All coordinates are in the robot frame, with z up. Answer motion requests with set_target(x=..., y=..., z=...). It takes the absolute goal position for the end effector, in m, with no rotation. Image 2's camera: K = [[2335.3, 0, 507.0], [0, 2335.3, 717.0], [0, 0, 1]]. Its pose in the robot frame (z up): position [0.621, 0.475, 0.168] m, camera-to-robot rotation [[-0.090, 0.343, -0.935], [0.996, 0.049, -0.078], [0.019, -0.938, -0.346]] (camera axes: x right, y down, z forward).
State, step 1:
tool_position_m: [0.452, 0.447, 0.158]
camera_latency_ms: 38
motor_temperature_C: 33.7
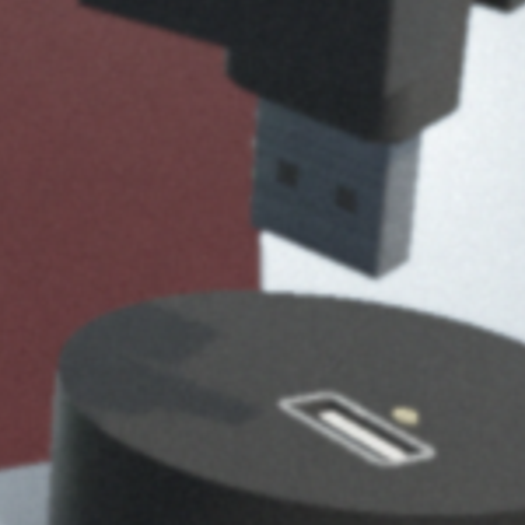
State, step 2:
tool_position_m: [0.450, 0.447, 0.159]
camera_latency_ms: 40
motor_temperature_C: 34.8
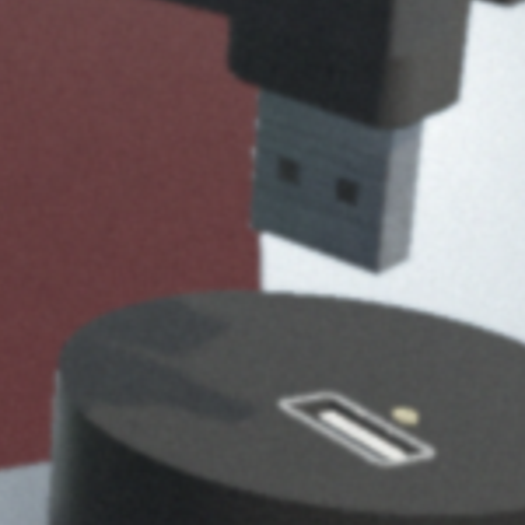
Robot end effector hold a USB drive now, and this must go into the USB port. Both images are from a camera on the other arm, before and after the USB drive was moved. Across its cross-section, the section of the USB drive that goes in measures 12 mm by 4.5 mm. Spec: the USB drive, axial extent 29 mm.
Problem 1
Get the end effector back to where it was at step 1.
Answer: set_target(x=0.452, y=0.447, z=0.158)
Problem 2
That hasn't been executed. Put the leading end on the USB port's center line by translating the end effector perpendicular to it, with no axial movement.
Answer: set_target(x=0.447, y=0.450, z=0.159)
